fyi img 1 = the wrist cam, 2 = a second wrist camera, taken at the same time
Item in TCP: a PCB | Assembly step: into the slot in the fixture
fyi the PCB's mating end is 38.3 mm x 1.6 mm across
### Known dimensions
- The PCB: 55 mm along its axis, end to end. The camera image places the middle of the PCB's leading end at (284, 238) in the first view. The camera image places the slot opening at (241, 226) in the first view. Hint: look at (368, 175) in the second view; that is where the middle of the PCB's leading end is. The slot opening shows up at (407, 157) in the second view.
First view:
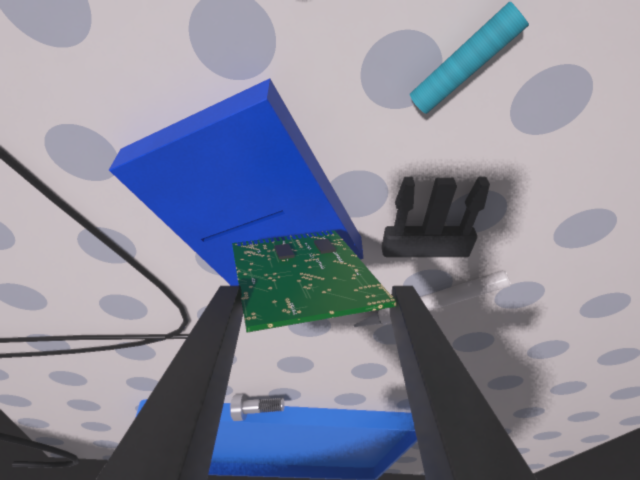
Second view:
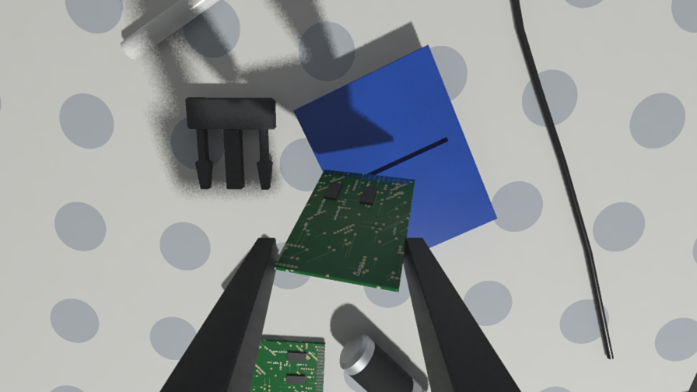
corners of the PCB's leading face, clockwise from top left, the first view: (232, 242), (334, 230), (334, 234), (232, 246)
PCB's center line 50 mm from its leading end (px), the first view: (319, 305)
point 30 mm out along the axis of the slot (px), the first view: (230, 288)
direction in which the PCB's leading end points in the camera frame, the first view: [-0.25, -0.33, 0.91]
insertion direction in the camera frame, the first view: [0.00, -0.73, 0.69]
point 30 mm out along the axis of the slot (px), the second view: (422, 164)
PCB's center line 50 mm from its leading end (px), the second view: (338, 265)
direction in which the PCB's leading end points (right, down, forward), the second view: [0.25, -0.59, 0.77]
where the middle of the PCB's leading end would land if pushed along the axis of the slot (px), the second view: (366, 171)
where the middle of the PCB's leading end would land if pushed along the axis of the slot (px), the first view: (286, 215)

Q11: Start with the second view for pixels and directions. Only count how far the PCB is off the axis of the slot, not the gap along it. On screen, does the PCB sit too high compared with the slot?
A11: No

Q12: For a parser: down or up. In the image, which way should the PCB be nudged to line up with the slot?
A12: up

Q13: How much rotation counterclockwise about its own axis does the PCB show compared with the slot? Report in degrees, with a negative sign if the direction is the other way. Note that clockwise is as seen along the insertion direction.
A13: -26.4

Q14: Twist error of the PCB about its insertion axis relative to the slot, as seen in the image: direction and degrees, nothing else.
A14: clockwise 26.4°

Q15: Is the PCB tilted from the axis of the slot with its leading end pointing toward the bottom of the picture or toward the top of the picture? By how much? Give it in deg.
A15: up, 25.6°

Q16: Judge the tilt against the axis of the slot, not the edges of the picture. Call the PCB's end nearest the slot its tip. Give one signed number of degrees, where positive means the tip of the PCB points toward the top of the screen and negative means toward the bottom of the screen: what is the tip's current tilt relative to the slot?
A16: 25.6

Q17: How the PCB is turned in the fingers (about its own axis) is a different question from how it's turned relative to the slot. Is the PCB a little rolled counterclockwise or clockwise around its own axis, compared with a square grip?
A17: counterclockwise

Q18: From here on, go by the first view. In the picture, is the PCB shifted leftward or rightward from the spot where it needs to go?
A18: It's shifted rightward.

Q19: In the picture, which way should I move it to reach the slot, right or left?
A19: left
